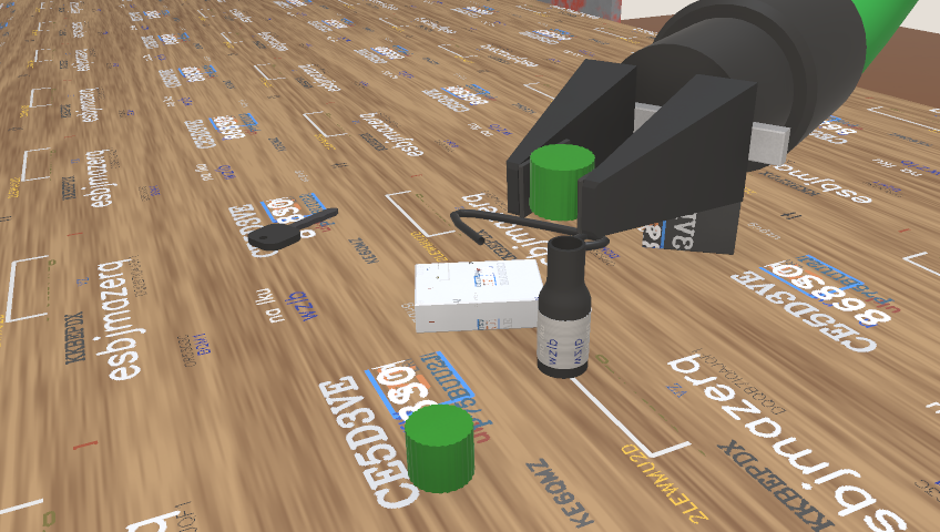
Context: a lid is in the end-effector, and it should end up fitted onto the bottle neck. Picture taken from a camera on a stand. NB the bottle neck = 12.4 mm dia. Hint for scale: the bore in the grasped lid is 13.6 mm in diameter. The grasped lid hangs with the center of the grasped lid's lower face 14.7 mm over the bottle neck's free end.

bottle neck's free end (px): (566, 243)
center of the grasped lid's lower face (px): (560, 206)
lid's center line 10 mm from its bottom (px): (561, 177)
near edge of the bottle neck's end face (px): (566, 251)
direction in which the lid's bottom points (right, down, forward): [0.03, 0.84, 0.54]
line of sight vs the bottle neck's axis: 65.3°
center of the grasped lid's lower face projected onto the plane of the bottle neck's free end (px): (559, 248)
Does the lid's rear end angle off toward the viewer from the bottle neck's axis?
yes
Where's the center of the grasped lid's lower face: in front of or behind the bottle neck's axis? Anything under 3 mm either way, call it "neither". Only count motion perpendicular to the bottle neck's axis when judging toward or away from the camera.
in front
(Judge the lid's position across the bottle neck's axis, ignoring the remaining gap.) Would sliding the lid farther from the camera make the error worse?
No
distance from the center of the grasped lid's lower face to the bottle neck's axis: 5 mm
